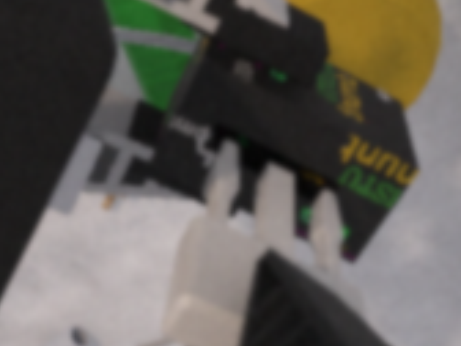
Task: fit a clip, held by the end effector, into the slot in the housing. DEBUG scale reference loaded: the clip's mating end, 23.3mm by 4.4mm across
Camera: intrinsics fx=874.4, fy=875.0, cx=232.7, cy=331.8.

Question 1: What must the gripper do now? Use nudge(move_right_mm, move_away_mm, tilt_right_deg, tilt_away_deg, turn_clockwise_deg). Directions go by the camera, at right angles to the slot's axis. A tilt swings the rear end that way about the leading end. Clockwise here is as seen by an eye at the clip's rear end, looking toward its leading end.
nudge(-0.5, 0.0, 0, 0, 0)
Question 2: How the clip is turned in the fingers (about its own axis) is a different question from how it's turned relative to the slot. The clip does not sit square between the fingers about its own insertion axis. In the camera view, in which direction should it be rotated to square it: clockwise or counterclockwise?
Clockwise
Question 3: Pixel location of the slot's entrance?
(272, 166)
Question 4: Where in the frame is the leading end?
(275, 178)
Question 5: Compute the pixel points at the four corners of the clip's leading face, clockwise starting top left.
(225, 139), (336, 195), (322, 215), (213, 161)
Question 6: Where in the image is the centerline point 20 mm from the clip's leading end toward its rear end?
(273, 238)
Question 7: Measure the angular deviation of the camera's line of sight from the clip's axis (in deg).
26 degrees
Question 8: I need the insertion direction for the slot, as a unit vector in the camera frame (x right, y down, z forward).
[0.06, -0.59, 0.80]
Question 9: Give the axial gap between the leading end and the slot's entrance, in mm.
4.6 mm
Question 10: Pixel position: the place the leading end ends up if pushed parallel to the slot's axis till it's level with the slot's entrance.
(275, 166)
